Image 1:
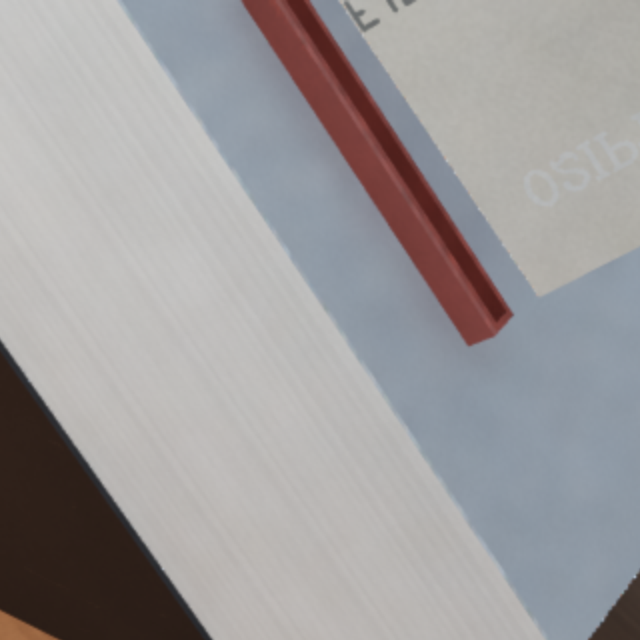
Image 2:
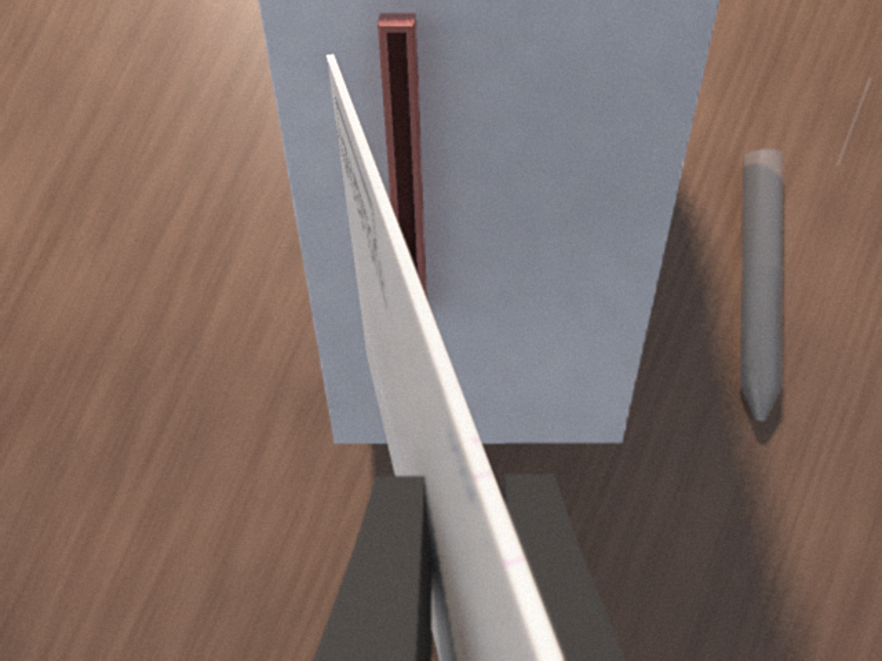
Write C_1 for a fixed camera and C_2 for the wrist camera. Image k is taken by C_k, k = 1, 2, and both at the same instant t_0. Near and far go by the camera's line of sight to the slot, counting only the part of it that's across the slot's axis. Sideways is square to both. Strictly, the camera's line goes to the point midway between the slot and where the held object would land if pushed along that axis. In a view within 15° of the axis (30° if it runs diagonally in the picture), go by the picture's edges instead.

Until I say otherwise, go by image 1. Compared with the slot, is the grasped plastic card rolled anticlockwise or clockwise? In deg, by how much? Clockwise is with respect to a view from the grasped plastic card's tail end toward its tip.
anticlockwise, 1°
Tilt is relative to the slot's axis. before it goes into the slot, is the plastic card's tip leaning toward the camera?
yes
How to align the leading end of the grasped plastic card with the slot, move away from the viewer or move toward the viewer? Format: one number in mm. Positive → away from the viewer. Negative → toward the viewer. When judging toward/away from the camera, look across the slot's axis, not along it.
+8.0
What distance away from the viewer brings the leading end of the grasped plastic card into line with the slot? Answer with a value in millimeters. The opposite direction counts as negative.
+8.0
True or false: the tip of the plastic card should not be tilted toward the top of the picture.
False
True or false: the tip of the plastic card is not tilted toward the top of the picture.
True
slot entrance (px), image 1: (388, 143)
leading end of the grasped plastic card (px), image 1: (423, 123)
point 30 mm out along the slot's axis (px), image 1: (556, 62)
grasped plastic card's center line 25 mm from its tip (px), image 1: (587, 29)
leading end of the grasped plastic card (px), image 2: (352, 228)
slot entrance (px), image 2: (405, 198)
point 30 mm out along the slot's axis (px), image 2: (395, 300)
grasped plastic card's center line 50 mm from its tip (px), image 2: (416, 460)
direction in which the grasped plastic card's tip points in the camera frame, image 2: [-0.23, -0.61, 0.76]
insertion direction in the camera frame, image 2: [0.01, -0.64, 0.77]
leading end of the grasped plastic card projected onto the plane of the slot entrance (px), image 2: (361, 188)
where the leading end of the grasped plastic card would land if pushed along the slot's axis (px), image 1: (350, 158)
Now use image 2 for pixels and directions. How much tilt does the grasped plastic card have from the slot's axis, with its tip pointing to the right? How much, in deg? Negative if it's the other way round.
-14
